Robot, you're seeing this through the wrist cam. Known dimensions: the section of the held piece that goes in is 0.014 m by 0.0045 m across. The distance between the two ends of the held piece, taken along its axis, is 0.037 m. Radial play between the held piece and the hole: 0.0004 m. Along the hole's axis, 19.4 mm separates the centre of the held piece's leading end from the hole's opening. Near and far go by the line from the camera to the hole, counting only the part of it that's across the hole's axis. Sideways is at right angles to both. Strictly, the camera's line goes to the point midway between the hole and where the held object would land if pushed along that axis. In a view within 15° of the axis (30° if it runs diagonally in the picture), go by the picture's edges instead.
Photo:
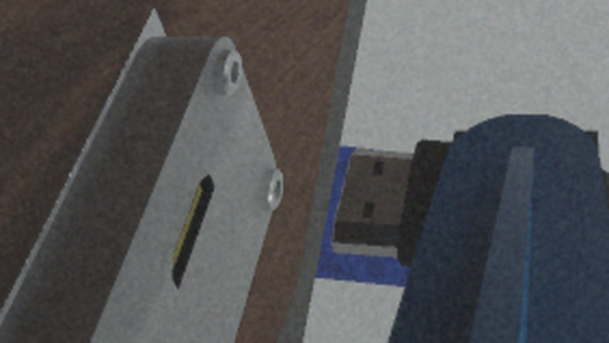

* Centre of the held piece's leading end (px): (343, 194)
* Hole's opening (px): (192, 225)
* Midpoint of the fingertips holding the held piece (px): (527, 174)
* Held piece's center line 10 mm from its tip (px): (415, 200)
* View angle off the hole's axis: 68°
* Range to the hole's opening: 13.8 cm
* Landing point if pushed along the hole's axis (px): (203, 194)
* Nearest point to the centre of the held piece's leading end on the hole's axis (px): (336, 225)

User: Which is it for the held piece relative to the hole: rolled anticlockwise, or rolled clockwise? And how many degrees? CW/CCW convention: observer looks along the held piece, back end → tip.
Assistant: 1° anticlockwise

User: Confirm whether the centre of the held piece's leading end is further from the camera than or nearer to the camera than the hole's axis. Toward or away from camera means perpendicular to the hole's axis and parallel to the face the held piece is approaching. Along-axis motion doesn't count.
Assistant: Further
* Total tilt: 6°
